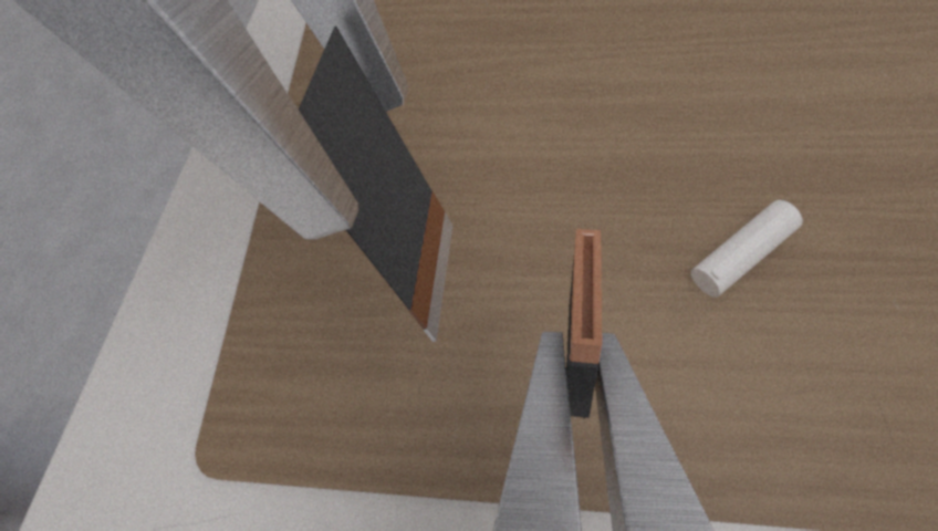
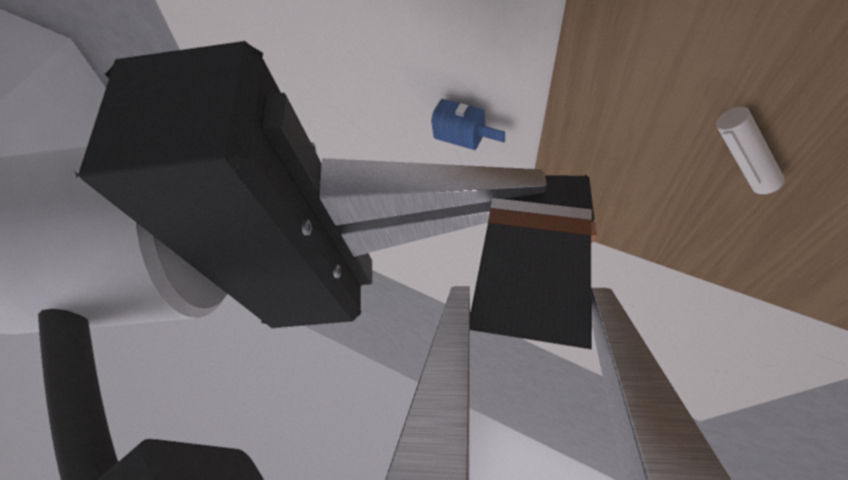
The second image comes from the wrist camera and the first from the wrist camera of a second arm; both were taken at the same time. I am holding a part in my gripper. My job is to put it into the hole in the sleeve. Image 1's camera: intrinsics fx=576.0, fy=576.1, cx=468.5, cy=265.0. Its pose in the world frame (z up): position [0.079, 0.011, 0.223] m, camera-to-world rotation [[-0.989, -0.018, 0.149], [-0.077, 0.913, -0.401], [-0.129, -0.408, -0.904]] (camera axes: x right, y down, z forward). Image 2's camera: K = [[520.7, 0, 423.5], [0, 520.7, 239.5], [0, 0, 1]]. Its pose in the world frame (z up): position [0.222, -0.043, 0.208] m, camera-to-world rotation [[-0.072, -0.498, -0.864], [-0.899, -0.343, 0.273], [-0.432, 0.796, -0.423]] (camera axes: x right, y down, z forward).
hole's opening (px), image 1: [587, 281]
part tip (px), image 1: [443, 279]
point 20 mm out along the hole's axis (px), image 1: [598, 196]
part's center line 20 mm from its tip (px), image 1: [395, 207]
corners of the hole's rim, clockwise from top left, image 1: [583, 234], [593, 234], [593, 338], [581, 337]
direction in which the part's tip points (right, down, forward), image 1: [0.35, 0.60, 0.72]
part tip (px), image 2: [540, 204]
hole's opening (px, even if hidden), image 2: [546, 238]
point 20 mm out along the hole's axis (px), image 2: [550, 295]
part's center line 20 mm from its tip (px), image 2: [535, 257]
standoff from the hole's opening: 3.8 mm
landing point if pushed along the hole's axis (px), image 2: [540, 193]
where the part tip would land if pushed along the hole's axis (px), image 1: [445, 293]
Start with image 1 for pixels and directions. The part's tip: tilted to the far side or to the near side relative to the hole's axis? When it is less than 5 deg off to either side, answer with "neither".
far side
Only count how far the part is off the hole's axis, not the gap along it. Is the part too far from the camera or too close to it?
Too close to the camera, by 3.8 mm.
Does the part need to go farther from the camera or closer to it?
Farther from the camera, by 3.8 mm.
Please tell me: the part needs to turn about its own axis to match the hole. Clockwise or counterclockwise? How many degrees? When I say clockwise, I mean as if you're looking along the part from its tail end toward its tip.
2 deg clockwise
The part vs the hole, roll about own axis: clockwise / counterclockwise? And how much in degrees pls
2 deg counterclockwise
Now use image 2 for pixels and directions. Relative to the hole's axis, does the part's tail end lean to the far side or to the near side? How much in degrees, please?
18 deg to the near side
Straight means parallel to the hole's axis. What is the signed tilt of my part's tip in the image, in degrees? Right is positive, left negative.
6°
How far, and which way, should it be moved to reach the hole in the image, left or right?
0.8 mm right
